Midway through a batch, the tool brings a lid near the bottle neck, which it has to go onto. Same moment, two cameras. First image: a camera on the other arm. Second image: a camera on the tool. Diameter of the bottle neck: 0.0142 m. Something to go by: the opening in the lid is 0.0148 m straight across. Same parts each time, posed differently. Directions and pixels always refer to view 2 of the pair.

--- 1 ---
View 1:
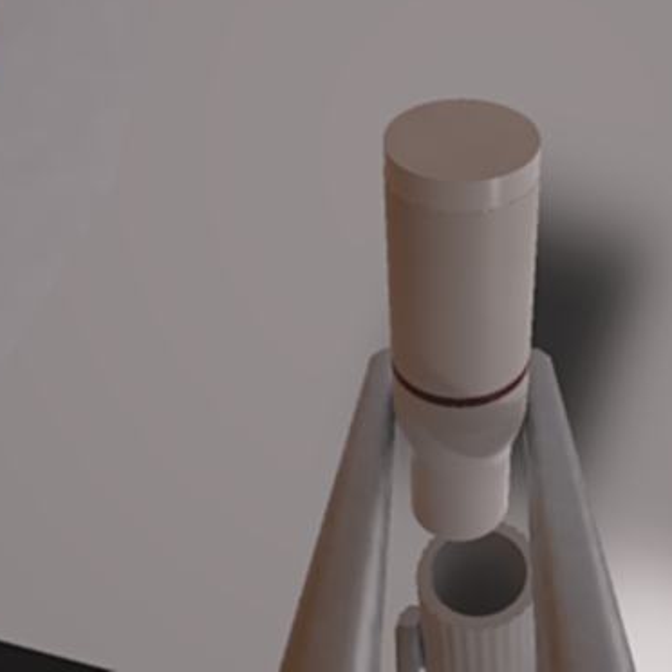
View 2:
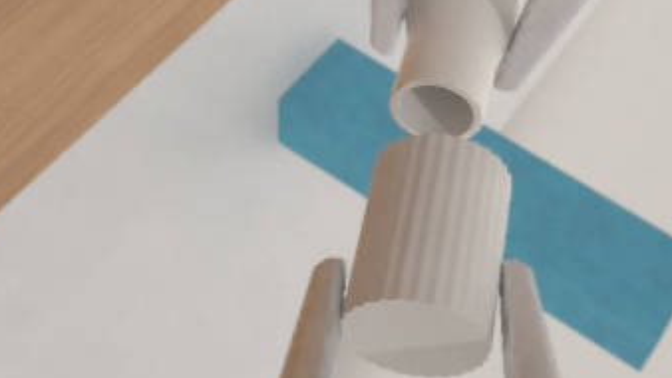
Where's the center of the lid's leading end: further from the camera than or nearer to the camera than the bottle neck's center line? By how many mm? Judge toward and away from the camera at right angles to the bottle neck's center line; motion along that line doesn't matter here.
nearer, 2.3 mm

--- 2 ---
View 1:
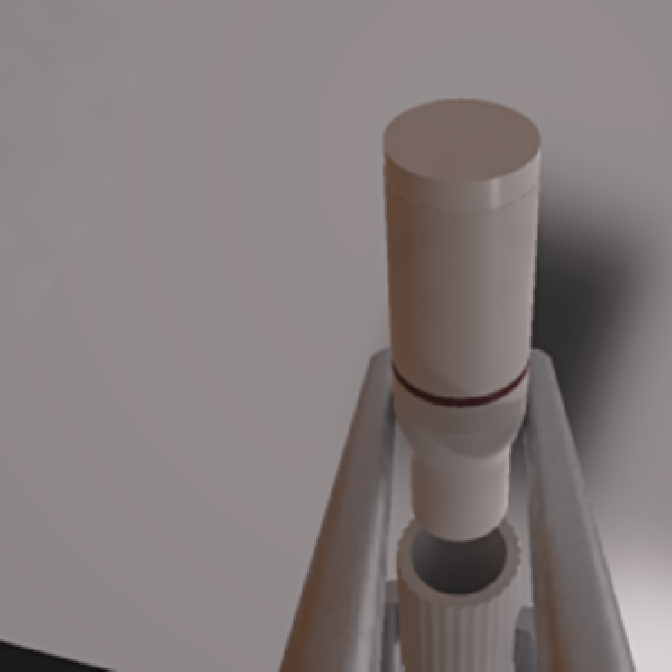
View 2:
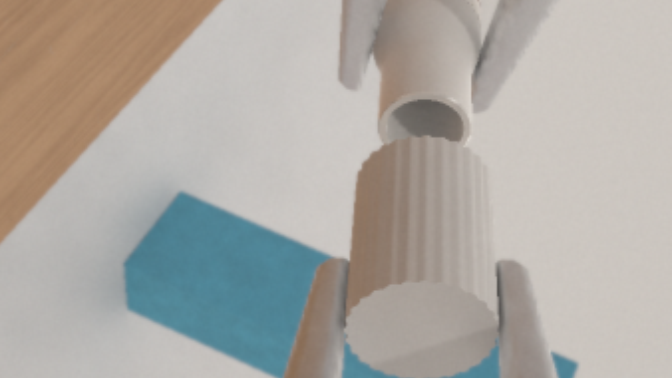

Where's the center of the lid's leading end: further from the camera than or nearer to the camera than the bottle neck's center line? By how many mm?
0.0 mm

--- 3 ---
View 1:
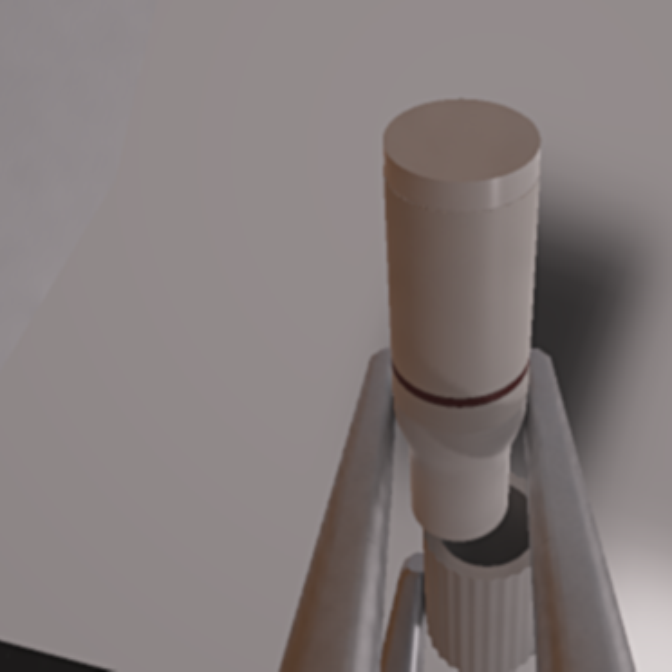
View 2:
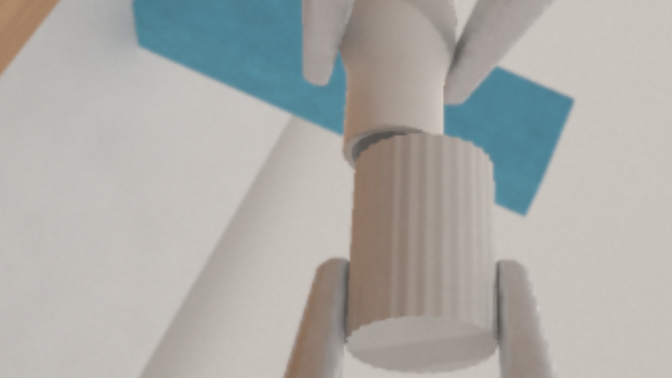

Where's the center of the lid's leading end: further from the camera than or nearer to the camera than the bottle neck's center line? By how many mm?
nearer, 0.7 mm

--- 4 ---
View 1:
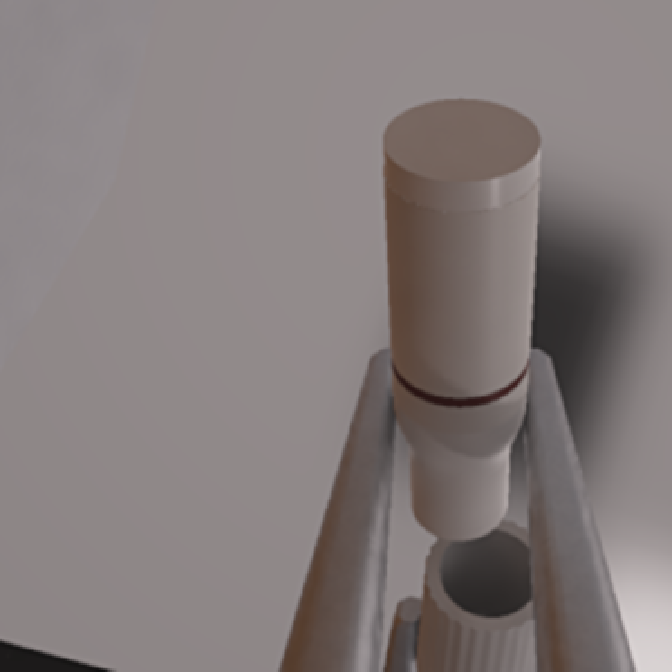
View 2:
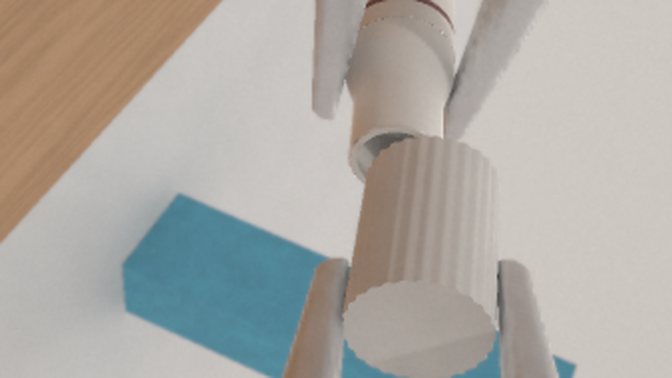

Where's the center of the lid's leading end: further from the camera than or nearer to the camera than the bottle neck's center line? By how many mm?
nearer, 4.2 mm

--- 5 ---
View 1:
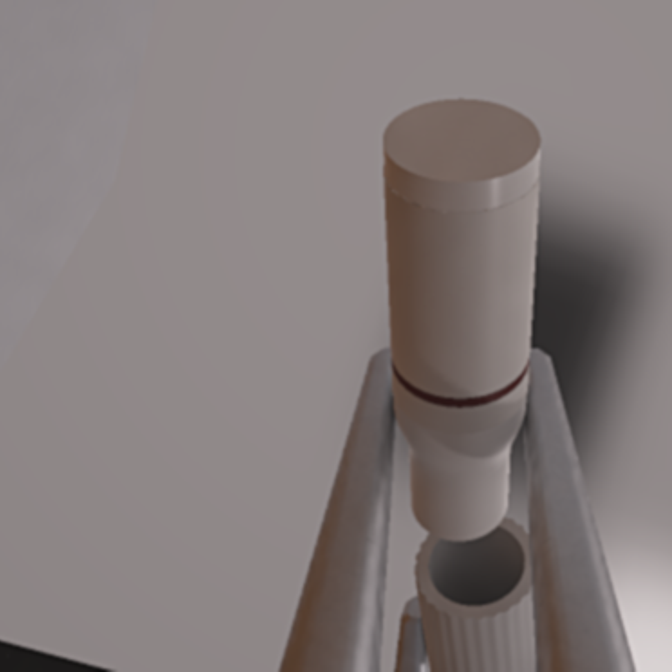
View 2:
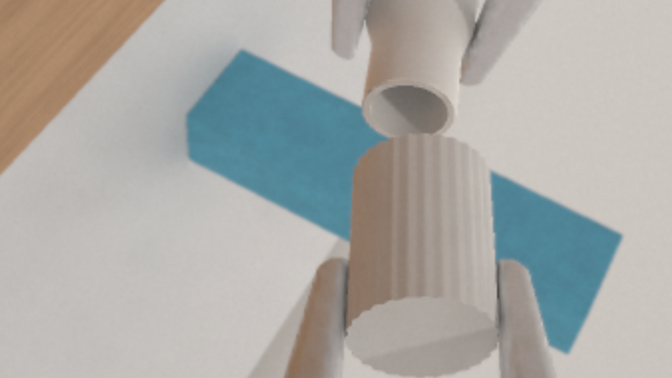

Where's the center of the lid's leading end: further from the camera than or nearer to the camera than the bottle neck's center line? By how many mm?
nearer, 0.9 mm
